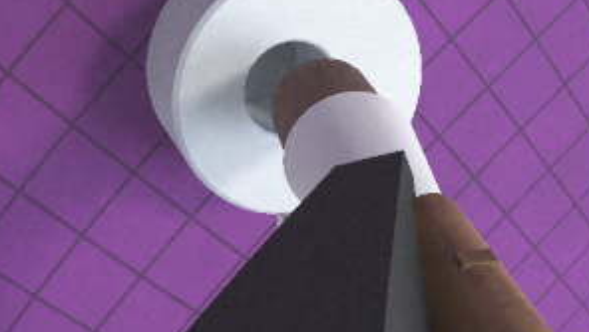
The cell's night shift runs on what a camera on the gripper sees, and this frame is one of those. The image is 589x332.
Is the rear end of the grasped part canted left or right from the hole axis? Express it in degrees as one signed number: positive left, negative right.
11
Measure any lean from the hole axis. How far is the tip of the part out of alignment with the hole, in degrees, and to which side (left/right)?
11 degrees, right
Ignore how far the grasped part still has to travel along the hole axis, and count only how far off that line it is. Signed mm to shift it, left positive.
2 mm
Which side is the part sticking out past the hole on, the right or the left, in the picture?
right
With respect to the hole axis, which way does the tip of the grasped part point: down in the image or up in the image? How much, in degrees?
0°
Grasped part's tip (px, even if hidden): [321, 105]
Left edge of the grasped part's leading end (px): [273, 114]
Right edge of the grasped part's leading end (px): [368, 97]
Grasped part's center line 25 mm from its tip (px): [348, 152]
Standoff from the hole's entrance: 14 mm
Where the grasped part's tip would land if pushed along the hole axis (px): [298, 87]
